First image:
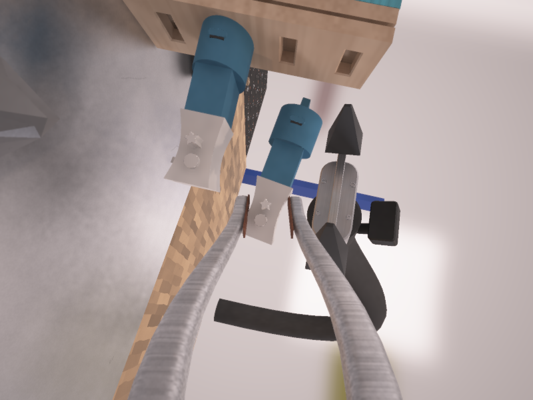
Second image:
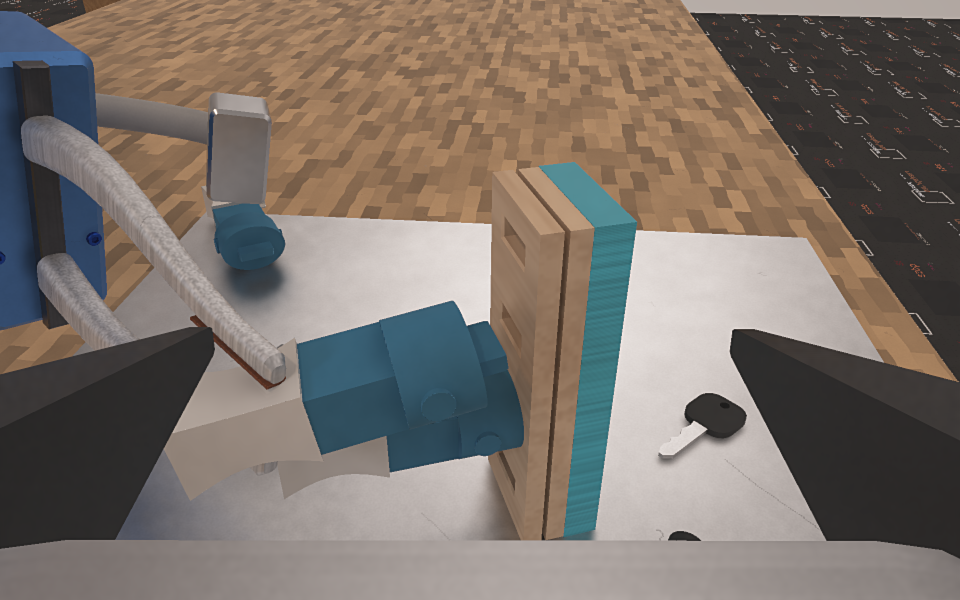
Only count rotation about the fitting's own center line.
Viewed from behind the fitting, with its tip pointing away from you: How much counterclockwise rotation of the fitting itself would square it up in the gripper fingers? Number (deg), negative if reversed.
-5
